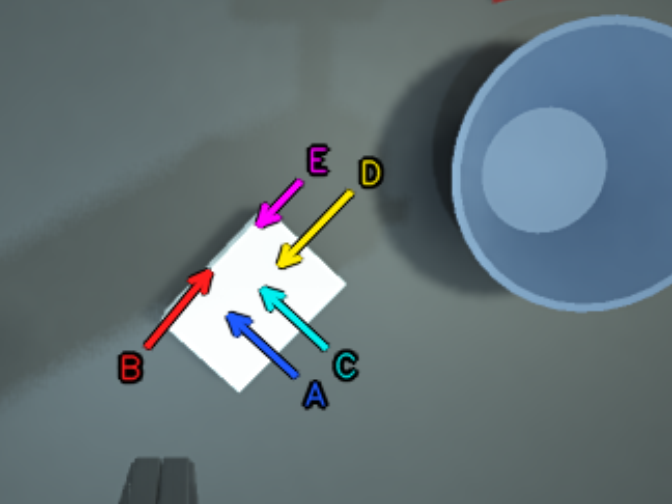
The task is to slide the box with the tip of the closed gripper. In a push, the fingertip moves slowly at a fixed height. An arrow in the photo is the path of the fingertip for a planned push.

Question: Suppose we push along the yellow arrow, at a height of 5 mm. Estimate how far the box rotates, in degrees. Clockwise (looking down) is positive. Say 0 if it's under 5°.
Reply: 0
